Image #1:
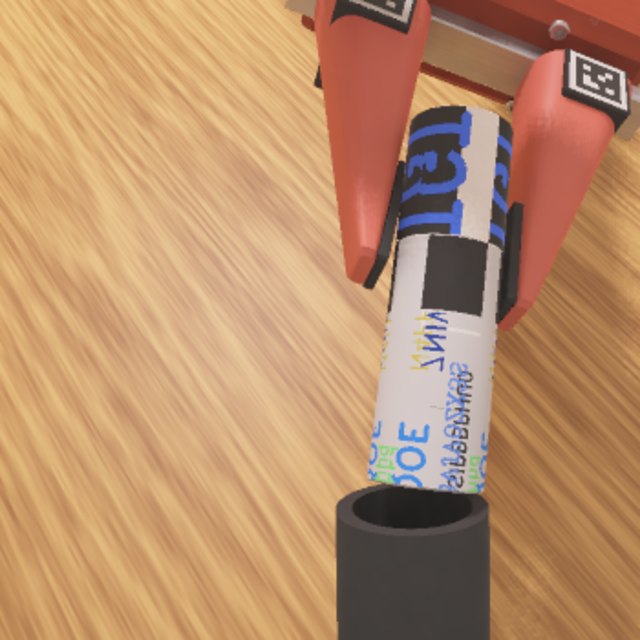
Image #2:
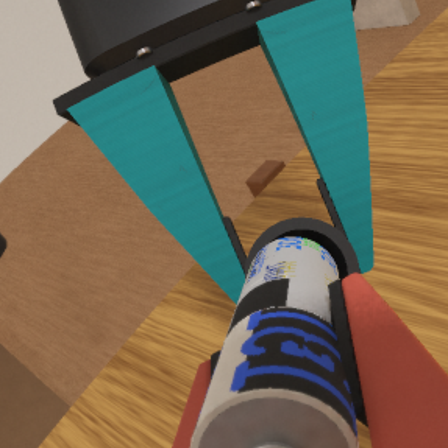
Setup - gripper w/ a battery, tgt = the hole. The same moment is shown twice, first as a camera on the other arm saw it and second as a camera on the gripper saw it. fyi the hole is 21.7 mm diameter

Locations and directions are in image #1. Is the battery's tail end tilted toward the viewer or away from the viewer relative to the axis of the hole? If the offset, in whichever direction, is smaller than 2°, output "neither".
Away
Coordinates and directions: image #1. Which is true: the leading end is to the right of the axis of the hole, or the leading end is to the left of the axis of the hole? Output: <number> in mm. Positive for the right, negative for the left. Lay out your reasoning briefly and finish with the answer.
Leading end at (424, 486), hole at (412, 505)
Gap along the axis ≈ 3.3 mm
Pushed straight in, it lands at (425, 504)
Its miss has a component of 12.8 px to the right
Scale that way ≈ 5.59 px/mm
Offset = 12.8 / 5.59 = 2.3 mm
Answer: +2.3
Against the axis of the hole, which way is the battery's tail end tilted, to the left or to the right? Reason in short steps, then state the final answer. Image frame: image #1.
Leading end at (424, 486)
50 mm back along its center line: (451, 222)
If it were straight, that would be at (422, 206)
The difference has a component of 31.8 px to the right
At about 5.37 px/mm, that's 31.8 / 5.37 = 5.9 mm
Its tail end leans asin(5.9 / 50) = 7° that way, so its leading end points to the left
Answer: Right
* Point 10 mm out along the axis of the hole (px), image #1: (411, 450)
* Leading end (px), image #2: (293, 280)
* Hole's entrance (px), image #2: (302, 274)
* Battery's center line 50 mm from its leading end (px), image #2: (282, 385)
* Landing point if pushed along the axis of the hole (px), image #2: (293, 279)
